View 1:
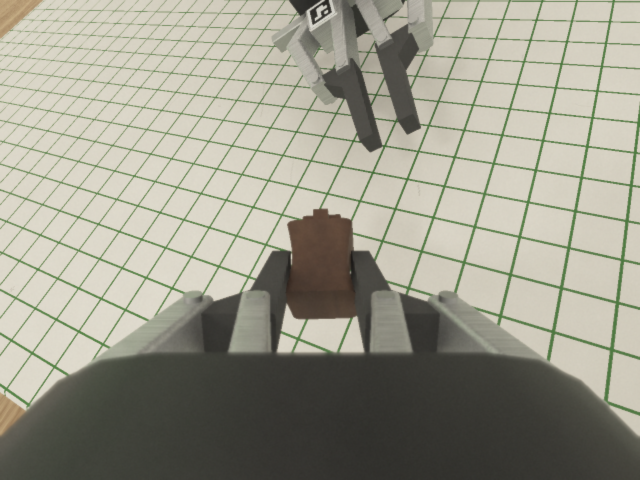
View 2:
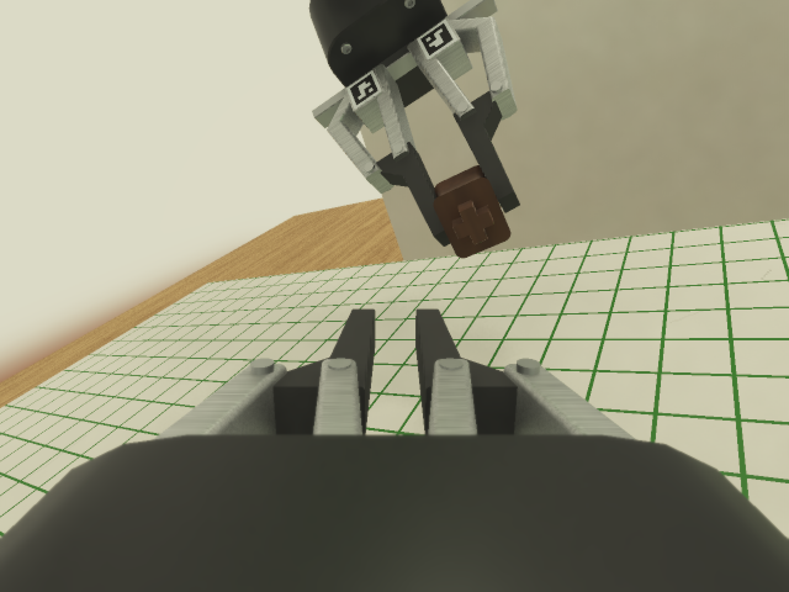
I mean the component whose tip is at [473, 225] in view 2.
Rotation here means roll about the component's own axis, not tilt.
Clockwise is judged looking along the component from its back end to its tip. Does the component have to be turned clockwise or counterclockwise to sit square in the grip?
Clockwise
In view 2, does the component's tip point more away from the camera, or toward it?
Toward
